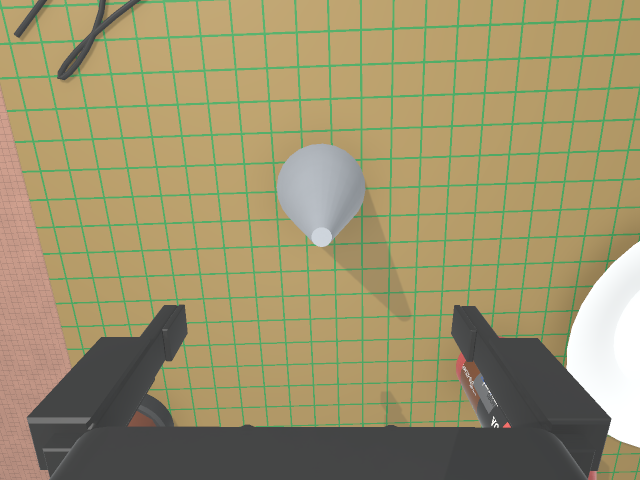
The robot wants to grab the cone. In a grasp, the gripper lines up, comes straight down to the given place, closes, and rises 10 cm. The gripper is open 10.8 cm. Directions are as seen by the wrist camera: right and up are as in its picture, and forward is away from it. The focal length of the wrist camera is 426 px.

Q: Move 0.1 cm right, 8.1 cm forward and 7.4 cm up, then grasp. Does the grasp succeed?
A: No

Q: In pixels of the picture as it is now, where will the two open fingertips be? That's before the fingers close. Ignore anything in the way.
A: (231, 169) and (412, 169)
